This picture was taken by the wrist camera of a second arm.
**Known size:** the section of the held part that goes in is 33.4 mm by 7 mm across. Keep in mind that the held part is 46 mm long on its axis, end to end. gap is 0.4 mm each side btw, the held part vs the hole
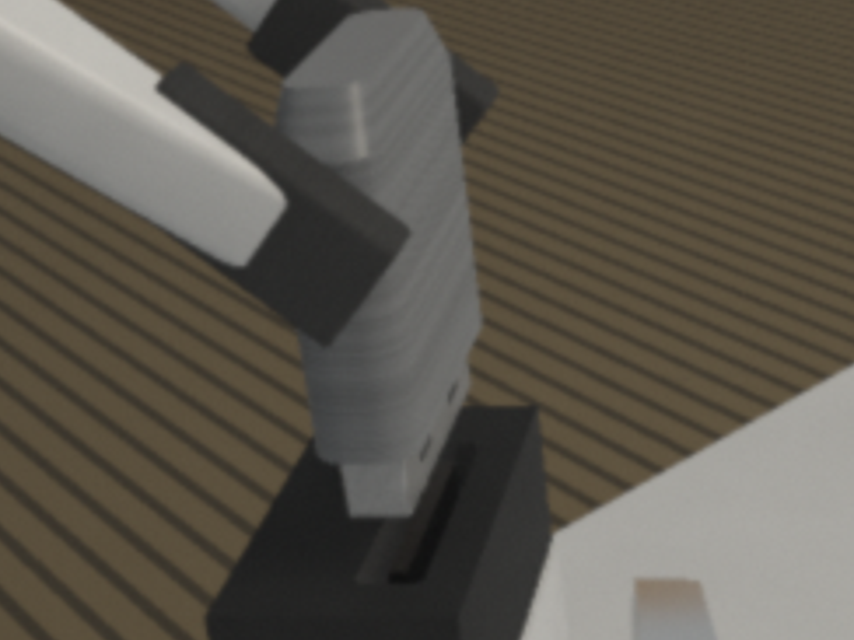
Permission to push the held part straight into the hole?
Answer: Yes. It's lined up and straight, so slide it straight in.

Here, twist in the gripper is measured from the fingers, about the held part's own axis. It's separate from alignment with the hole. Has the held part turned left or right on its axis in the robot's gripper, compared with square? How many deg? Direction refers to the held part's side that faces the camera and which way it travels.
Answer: 0°

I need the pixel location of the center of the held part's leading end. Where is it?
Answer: [413, 447]

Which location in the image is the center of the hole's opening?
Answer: [422, 508]

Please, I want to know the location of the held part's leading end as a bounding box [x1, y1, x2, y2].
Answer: [347, 385, 471, 517]

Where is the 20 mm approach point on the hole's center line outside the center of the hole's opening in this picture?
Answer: [399, 349]

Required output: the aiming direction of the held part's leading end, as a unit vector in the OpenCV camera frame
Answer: [0.10, 0.88, 0.46]

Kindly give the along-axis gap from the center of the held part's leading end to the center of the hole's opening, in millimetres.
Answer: 7.9

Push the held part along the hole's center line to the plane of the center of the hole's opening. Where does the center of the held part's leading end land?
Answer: [422, 508]
